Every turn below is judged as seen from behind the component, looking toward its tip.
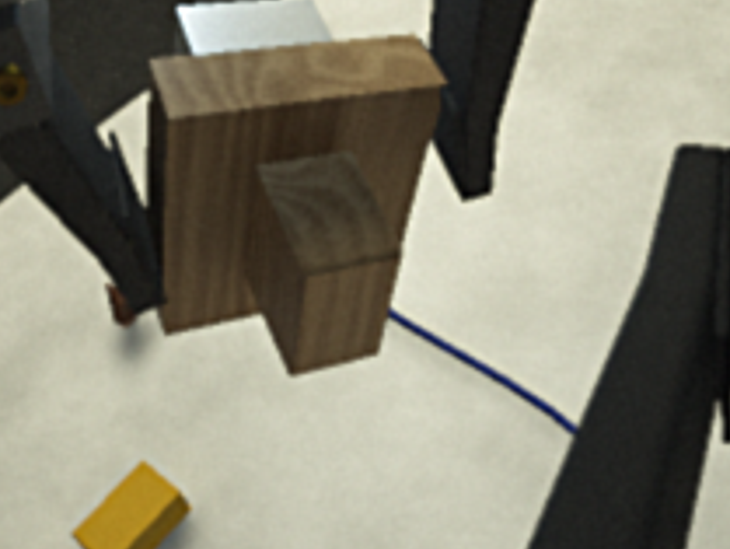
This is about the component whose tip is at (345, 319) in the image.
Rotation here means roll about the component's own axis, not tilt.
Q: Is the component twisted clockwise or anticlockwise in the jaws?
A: anticlockwise
